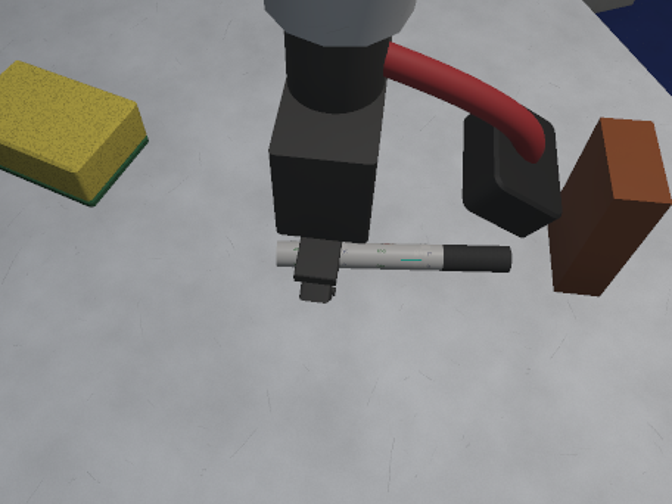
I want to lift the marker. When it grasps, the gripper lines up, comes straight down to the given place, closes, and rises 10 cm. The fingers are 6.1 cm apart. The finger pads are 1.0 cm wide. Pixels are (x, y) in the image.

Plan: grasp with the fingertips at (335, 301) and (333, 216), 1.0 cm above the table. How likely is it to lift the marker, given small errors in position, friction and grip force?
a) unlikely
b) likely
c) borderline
c
